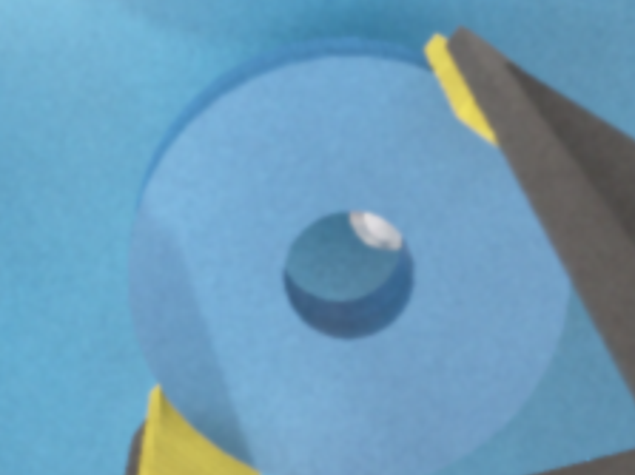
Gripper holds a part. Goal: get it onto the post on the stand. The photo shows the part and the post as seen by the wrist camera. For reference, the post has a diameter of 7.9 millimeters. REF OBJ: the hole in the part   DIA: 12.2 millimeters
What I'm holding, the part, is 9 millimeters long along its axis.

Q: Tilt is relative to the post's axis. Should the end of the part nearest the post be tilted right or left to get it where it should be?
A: right
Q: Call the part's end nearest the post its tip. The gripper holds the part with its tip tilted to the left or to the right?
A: The tip is tilted to the left.
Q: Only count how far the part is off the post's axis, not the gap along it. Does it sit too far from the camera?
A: Yes.
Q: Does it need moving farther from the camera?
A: No.
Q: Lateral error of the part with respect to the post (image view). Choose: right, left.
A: Left
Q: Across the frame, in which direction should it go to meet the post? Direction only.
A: right
